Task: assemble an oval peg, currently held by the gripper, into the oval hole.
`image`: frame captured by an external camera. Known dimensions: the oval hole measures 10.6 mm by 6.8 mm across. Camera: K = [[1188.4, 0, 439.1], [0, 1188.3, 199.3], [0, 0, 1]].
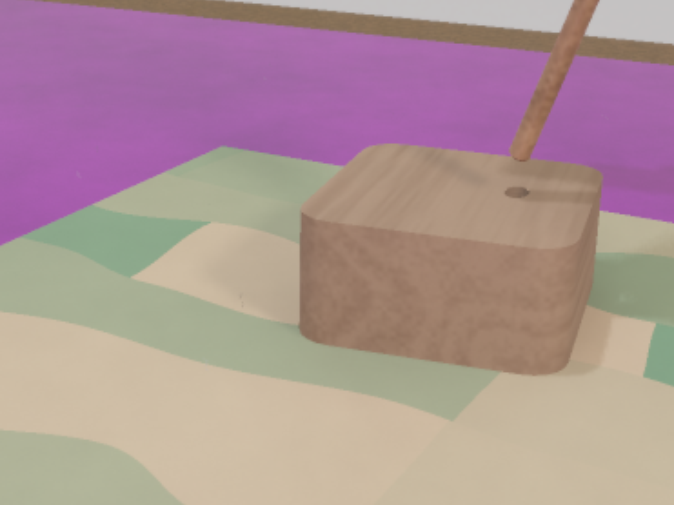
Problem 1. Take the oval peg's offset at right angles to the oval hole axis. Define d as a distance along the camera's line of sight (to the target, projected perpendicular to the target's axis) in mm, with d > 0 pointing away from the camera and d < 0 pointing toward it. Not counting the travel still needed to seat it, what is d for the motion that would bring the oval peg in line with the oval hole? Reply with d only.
4

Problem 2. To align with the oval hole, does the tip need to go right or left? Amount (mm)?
0 mm

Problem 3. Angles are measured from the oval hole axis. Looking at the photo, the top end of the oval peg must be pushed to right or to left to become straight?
left

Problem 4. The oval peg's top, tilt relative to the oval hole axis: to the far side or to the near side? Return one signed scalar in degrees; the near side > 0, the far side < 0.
2
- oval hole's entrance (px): [516, 192]
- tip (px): [518, 155]
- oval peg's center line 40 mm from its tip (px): [576, 23]
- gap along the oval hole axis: 12 mm
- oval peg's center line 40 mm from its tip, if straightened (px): [529, 11]
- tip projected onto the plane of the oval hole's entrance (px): [515, 196]
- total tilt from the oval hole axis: 19°
